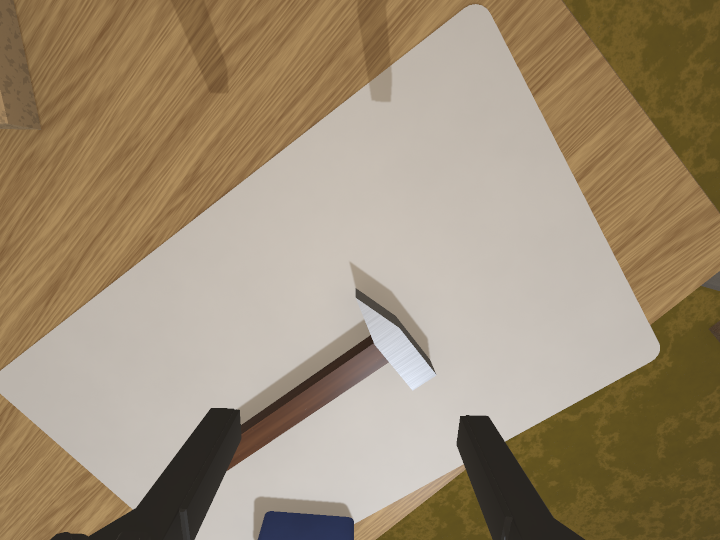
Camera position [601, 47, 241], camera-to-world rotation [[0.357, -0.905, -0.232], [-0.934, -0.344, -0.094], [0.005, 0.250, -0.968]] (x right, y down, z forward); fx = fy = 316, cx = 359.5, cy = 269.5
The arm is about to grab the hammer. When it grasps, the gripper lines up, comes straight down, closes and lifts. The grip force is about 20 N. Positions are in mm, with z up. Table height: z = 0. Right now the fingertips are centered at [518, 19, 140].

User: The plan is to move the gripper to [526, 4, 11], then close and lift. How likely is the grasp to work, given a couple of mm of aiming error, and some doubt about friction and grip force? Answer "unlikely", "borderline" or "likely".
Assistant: borderline

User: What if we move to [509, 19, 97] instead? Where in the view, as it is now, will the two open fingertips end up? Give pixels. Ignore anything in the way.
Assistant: [266, 376] and [425, 381]

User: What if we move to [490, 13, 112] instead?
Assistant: [258, 431] and [427, 436]

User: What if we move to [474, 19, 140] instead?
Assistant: [212, 508] and [412, 513]

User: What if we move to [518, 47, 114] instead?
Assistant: [202, 363] and [384, 368]
